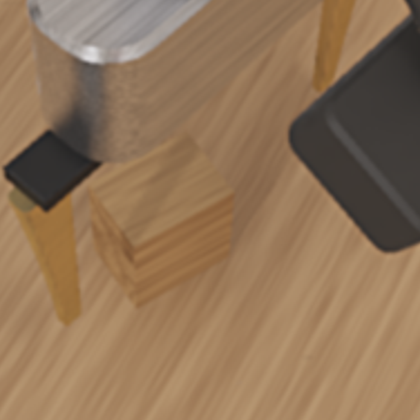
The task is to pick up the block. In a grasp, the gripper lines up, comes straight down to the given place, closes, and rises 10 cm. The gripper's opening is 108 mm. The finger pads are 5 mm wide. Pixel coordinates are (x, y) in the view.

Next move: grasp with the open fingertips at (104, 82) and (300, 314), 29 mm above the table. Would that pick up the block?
Yes.
